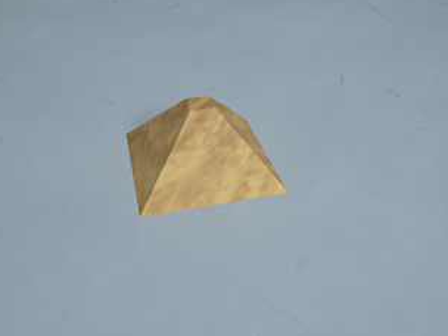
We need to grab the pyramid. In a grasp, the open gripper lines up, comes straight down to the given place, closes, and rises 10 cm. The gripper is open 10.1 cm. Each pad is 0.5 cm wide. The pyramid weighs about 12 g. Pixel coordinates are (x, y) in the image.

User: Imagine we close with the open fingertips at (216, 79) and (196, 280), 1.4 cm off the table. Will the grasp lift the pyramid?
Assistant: No
